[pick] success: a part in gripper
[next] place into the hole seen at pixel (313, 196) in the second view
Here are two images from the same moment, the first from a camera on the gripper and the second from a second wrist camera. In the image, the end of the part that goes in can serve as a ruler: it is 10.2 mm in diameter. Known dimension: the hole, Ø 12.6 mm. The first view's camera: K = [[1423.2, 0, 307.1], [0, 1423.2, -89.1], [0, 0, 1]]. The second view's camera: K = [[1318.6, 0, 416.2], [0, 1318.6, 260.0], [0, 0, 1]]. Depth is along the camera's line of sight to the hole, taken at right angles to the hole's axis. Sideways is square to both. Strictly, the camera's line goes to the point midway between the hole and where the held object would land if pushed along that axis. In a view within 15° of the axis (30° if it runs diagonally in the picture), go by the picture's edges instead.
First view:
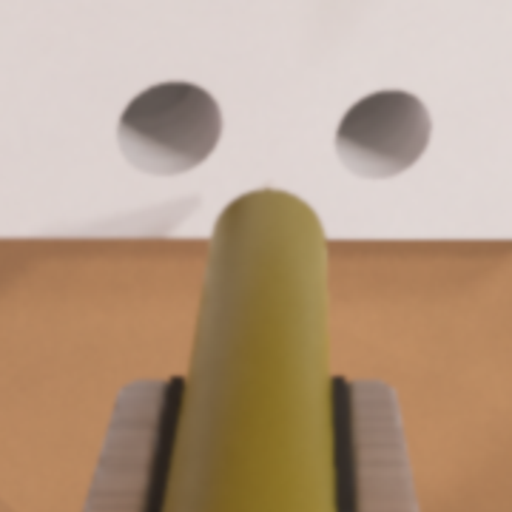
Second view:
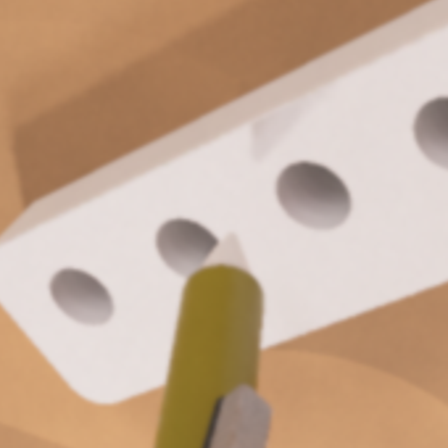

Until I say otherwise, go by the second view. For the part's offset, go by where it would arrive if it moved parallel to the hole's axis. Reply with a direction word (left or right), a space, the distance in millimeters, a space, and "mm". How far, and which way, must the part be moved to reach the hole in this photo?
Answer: right 7 mm
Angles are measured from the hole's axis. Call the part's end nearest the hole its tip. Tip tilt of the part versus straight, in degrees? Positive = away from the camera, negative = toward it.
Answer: +12.4°
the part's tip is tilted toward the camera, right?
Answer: no
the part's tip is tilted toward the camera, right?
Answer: no
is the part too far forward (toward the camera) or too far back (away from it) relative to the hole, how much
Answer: too far back, 9 mm
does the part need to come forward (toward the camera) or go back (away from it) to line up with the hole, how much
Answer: forward, 9 mm
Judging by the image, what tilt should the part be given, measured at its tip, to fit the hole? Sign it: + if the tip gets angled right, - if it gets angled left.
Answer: 15.3°
